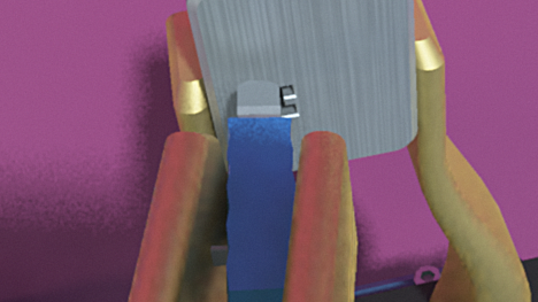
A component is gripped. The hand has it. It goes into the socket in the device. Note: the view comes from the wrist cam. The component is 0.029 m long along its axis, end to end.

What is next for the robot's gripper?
Swing the component's back end 6° right and 6° to the far side, pivoting on its tip. Twist it 8° counterclockwise, as seen from its back end. Move the component 1 mm right and 5 mm to the far side. Then push it straight in.

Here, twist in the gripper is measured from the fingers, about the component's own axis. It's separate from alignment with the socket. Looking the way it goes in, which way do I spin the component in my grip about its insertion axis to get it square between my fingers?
Counterclockwise

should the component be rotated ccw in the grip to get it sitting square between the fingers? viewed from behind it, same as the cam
yes
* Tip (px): (257, 87)
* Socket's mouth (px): (274, 104)
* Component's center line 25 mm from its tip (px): (263, 275)
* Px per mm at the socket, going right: 9.6
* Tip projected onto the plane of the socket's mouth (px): (255, 73)
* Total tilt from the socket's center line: 8°
